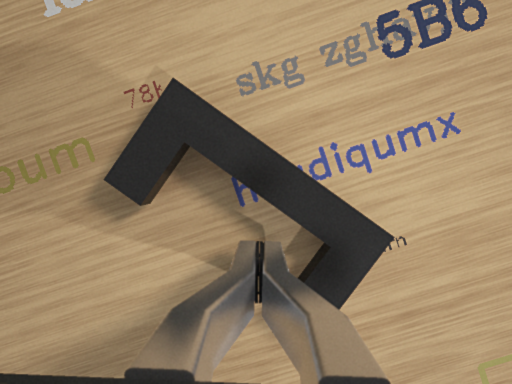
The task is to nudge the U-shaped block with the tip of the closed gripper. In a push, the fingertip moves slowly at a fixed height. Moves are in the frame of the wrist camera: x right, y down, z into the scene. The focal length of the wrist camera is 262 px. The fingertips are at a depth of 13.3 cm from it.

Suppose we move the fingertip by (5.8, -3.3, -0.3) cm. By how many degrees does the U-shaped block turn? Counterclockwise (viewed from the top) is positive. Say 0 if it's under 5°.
33

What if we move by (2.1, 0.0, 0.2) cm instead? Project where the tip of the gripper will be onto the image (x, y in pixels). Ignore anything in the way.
(299, 261)

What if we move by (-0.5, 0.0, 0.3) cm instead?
(249, 260)

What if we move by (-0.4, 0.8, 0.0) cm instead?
(250, 277)

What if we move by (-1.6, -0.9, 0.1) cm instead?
(227, 243)
